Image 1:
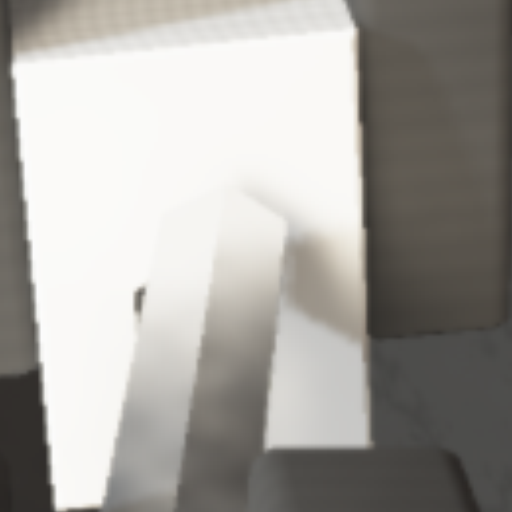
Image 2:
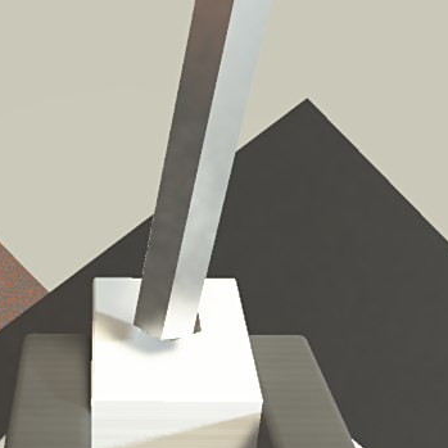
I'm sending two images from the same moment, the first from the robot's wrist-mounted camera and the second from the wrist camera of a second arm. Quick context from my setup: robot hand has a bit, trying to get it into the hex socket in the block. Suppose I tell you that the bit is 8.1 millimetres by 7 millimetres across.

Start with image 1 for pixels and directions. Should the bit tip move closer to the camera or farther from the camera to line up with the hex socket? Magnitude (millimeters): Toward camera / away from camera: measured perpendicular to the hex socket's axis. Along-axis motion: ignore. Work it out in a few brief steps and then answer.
Image 1: tip at (222, 247), hex socket at (201, 320)
Image 2: tip at (162, 325), hex socket at (169, 321)
Let g be the gap along the axis, d the offset away from image 1's camera, and s the offset to the right in image 1
s ≈ 2.0 mm
In image 1 it looks -3.8 mm out along the axis: 0.39 g + 0.92 d - 0.01 s = -3.8
In image 2 it looks -0.4 mm out along the axis: 0.85 g + 0.51 d - 0.11 s = -0.4
Solving: g = 3.0 mm, d = -5.4 mm
Answer: 5.4 mm farther

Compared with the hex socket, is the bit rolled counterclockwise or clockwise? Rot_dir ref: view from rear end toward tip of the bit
clockwise

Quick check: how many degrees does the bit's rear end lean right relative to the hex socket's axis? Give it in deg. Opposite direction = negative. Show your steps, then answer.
Tip at (222, 247)
30 mm back along its center line: (187, 477)
If it were straight, that would be at (274, 473)
The difference has a component of 86.0 px left
At about 21.08 px/mm, that's 86.0 / 21.08 = 4.1 mm
Its rear end leans asin(4.1 / 30) = 8° that way, so its tip points right
Answer: -8
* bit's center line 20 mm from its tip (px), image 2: (196, 165)
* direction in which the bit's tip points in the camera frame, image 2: [-0.16, 0.79, 0.59]
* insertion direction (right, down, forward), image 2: [-0.02, 0.80, 0.60]
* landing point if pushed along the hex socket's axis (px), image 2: (161, 345)
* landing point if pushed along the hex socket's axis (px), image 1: (217, 229)

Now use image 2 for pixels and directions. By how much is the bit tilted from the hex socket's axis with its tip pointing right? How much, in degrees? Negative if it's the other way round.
-8

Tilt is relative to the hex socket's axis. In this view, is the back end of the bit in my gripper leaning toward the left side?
No
